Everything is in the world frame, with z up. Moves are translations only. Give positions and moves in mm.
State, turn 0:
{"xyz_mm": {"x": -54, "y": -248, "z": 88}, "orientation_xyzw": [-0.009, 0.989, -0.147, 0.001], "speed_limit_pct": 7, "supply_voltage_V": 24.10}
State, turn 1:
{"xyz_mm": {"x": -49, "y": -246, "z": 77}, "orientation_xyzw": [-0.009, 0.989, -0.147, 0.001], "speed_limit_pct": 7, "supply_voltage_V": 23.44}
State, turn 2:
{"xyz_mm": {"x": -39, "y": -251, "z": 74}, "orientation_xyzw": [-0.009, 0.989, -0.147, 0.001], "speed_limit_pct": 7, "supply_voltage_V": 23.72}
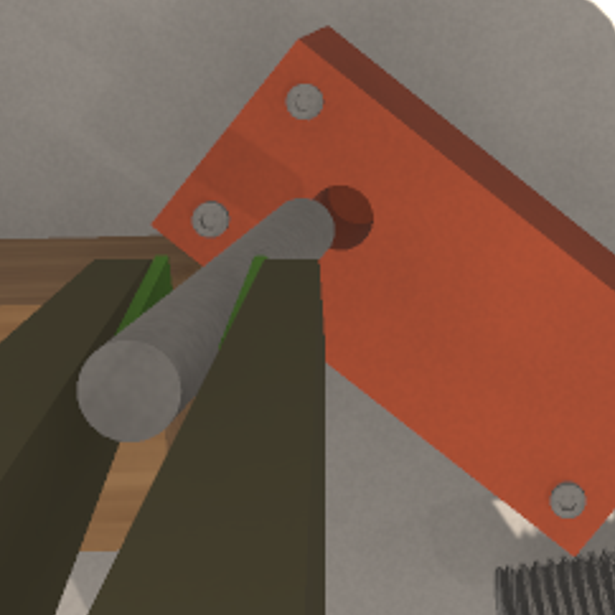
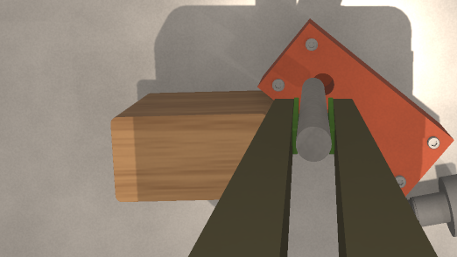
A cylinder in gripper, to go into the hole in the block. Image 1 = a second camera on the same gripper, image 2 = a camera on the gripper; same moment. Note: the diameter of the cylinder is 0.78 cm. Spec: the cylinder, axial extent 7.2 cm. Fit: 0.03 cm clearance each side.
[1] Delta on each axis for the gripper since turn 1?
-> {"x": 10, "y": -5, "z": -3}
